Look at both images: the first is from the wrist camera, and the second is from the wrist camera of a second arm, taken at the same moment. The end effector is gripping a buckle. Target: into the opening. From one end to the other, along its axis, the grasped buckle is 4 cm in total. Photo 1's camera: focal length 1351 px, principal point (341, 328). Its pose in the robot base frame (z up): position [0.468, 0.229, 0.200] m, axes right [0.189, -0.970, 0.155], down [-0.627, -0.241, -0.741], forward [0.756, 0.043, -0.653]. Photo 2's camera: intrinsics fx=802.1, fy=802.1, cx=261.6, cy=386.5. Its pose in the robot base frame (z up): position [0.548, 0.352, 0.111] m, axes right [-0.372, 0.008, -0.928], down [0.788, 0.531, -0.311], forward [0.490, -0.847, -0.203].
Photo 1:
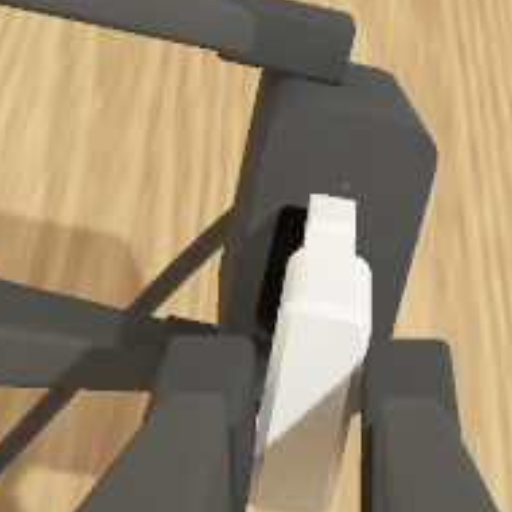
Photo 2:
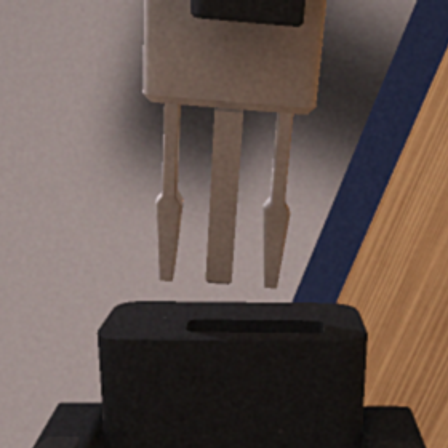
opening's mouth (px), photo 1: (289, 285)
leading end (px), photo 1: (320, 264)
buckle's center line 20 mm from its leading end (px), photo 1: (314, 331)
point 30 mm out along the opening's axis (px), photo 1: (300, 377)
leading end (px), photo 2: (218, 279)
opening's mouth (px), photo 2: (255, 326)
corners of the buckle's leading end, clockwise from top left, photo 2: (162, 269), (275, 277), (277, 288), (159, 280)
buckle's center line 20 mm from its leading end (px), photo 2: (227, 143)
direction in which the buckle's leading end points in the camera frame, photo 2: [-0.08, 0.90, 0.42]
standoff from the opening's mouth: 0.007 m
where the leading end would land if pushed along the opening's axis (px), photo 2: (219, 321)
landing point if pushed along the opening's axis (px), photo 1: (317, 247)

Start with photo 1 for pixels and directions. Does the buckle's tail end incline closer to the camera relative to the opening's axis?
no

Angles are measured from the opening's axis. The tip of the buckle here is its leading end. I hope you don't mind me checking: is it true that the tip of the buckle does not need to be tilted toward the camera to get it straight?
Yes

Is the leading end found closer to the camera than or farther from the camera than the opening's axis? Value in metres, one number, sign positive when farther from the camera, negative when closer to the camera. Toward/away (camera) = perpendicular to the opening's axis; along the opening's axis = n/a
-0.004

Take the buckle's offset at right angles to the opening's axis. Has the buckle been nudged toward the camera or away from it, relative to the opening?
Toward it

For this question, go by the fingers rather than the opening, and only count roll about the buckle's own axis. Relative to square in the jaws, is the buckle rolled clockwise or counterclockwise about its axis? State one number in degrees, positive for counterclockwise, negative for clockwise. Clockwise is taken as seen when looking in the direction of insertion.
-10

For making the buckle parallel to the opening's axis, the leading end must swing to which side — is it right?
no

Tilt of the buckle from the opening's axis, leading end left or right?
right

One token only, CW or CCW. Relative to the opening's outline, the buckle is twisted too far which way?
CCW

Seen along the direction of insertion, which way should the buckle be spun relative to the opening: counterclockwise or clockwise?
It should be spun clockwise.
